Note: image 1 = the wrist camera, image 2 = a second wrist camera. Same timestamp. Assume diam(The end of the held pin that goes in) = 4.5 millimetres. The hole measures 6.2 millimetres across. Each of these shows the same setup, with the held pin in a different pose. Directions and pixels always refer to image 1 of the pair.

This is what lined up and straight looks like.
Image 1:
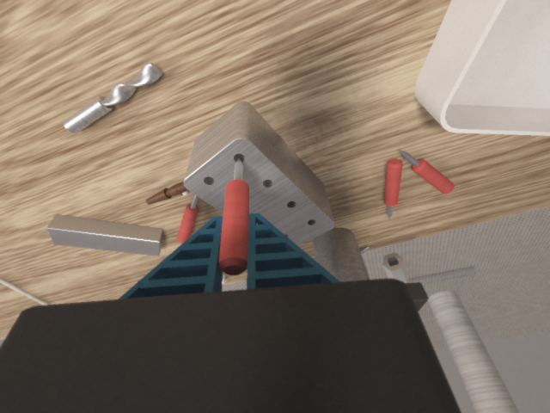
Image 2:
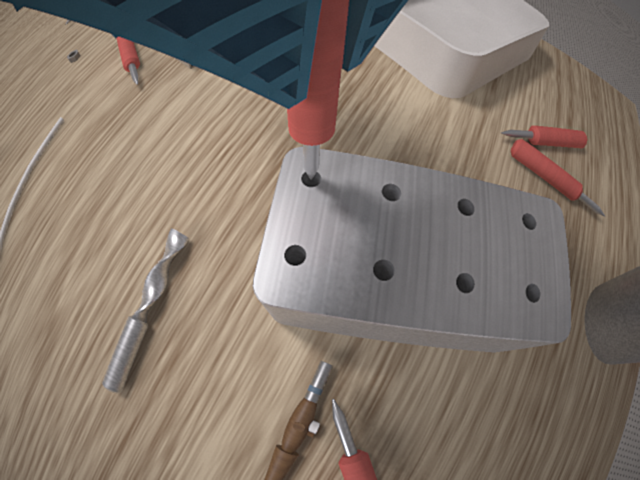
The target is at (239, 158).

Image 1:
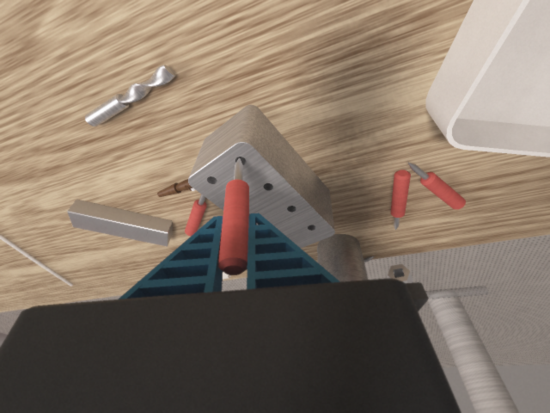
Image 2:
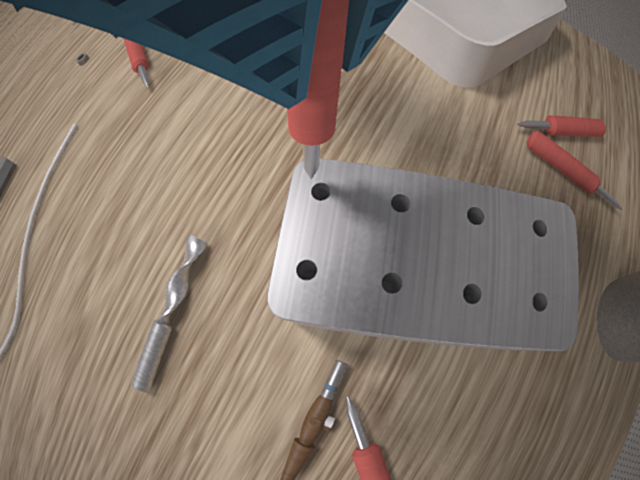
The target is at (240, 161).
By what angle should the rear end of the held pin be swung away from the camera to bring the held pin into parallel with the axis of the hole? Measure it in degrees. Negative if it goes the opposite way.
2

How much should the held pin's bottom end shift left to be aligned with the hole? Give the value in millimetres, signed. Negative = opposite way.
-1.1

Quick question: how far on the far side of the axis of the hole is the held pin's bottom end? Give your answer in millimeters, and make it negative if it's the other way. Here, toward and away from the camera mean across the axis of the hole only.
-4.0
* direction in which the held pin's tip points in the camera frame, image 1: [-0.06, -0.72, 0.69]

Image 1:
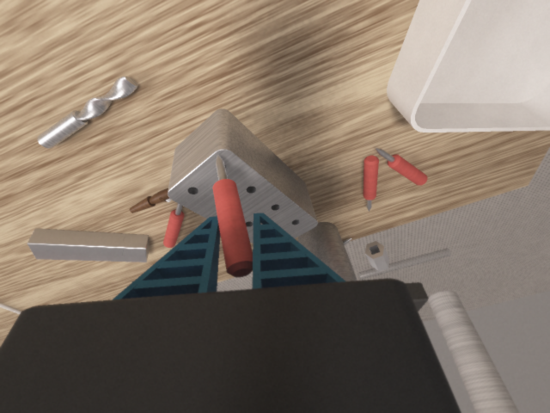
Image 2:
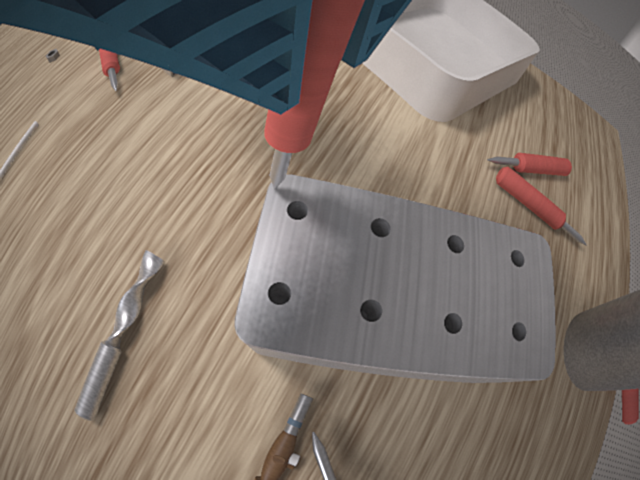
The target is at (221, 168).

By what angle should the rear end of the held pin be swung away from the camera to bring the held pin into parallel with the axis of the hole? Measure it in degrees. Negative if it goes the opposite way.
-2

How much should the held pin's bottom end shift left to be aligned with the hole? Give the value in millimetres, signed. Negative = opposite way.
-1.9

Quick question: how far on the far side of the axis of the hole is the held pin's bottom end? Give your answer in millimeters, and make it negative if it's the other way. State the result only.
-9.5
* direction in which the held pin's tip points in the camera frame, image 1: [-0.26, -0.77, 0.59]
